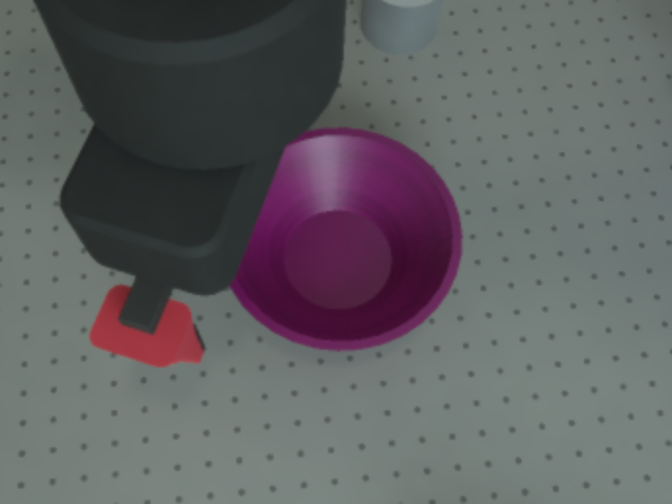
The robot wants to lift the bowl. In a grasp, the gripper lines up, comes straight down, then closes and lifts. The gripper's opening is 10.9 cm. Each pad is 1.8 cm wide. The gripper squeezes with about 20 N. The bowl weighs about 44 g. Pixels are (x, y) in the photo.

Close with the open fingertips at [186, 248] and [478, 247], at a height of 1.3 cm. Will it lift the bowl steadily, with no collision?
Yes.
